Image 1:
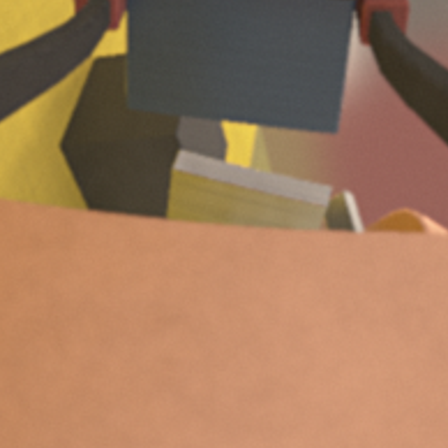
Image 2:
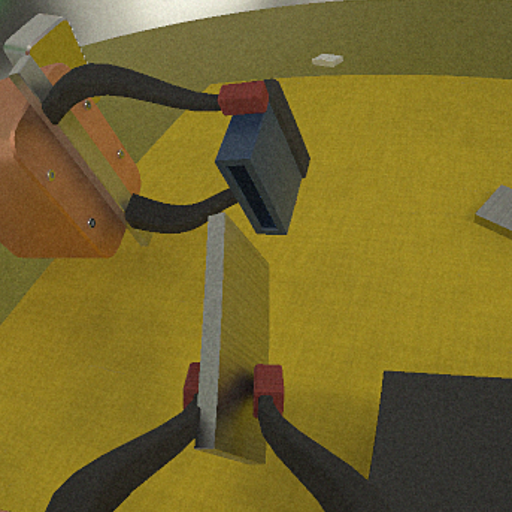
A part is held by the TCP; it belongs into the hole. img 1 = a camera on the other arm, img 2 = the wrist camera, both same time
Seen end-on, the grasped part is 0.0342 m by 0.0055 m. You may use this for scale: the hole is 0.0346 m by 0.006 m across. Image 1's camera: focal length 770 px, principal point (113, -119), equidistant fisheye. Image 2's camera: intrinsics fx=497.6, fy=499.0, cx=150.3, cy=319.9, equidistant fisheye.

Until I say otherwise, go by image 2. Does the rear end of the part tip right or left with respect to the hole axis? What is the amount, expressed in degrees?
15° right
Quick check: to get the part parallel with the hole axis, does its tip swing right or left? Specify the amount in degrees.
15° right
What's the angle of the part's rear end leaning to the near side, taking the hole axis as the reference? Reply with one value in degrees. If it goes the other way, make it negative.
2
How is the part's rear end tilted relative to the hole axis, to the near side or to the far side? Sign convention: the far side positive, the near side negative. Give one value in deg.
-2
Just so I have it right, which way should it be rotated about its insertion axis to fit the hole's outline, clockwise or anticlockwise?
Clockwise
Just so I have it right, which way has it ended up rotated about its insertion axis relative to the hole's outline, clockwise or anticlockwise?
Anticlockwise
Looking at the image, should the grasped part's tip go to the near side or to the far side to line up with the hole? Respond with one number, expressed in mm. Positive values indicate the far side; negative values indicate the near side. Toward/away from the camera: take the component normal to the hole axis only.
5.4
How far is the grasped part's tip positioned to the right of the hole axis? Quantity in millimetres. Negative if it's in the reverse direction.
0.2
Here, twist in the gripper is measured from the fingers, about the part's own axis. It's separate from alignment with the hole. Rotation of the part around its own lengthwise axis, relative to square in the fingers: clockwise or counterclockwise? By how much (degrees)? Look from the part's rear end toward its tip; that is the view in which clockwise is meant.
24° counterclockwise
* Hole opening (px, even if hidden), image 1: (235, 104)
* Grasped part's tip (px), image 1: (252, 178)
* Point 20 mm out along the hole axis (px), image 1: (229, 182)
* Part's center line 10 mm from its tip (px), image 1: (246, 204)
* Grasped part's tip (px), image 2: (241, 241)
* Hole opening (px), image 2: (253, 200)
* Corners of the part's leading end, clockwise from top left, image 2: (208, 215), (224, 211), (269, 263), (254, 266)
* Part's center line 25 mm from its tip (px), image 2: (239, 313)
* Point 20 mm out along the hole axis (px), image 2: (238, 247)
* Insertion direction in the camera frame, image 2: [0.35, -0.89, 0.31]
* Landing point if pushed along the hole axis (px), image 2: (256, 191)
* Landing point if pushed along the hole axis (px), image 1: (259, 99)
